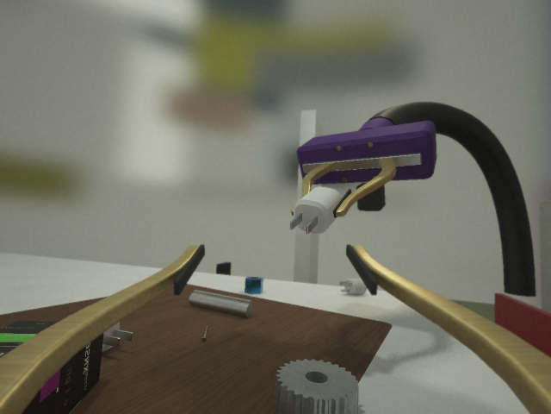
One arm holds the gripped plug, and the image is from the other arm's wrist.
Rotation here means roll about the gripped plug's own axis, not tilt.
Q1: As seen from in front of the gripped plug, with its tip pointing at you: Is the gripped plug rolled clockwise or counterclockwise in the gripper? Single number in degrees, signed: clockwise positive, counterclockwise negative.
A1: 11

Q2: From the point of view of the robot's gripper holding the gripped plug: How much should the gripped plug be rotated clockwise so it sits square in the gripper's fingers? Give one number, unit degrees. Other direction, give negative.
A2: 11

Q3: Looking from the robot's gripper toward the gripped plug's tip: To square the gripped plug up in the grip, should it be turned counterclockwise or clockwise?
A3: Clockwise

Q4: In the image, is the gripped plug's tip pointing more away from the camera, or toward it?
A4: Toward

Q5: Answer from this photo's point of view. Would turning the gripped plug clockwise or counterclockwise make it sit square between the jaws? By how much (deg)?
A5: 11 degrees counterclockwise
